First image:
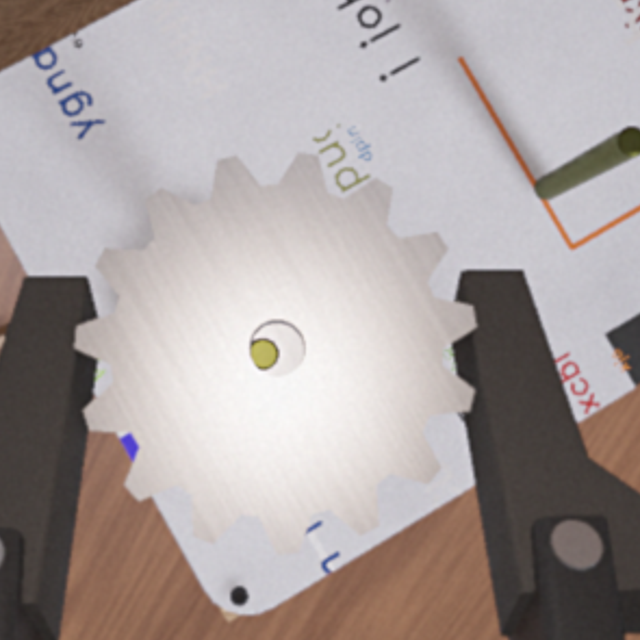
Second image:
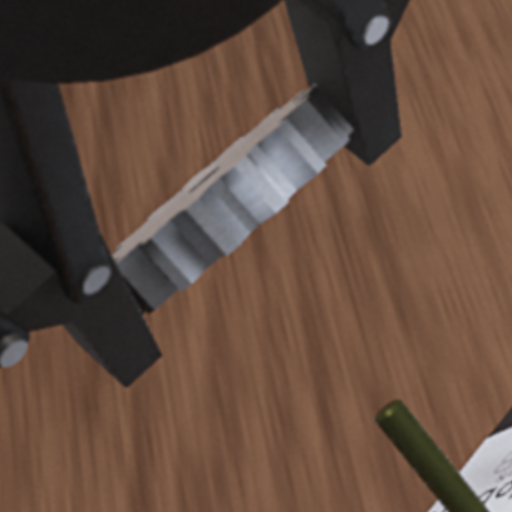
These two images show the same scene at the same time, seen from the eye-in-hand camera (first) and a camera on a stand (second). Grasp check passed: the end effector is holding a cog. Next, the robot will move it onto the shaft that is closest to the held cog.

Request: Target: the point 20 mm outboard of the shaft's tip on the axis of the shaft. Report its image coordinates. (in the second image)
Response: (308, 310)
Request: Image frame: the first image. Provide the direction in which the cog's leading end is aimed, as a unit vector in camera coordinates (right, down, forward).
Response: [-0.02, 0.11, 0.99]
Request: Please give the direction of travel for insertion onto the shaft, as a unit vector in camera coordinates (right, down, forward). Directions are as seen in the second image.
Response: [0.59, 0.78, 0.22]
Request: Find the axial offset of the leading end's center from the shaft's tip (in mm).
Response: 36.9 mm
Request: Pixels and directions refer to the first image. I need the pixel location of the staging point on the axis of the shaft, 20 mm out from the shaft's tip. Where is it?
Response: (267, 353)
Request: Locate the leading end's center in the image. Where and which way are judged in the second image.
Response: (243, 223)
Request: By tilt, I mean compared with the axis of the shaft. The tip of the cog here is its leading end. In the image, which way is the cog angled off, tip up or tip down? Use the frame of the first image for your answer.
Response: Tip down
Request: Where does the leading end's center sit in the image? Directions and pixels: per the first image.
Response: (277, 351)
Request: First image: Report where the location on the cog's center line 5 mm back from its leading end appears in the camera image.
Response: (277, 349)
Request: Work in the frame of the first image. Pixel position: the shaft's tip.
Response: (263, 354)
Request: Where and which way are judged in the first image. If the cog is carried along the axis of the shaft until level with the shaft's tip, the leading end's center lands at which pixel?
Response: (266, 353)
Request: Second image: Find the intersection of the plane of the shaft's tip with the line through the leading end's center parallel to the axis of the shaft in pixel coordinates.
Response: (388, 406)
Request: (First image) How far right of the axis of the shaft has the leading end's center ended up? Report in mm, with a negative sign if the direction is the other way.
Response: +0.5
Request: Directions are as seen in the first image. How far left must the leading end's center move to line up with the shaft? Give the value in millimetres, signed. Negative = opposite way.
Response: +0.5
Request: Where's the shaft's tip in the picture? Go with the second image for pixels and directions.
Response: (386, 408)
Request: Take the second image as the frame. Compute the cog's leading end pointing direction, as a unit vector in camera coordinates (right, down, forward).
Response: [0.64, 0.74, 0.21]
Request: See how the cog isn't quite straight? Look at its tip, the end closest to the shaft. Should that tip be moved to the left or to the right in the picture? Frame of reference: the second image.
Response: Left
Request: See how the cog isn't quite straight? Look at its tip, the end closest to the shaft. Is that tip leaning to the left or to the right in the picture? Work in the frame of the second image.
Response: Right
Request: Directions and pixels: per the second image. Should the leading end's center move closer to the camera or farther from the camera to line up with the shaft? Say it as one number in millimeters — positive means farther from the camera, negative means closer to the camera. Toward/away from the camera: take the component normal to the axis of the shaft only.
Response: -0.3
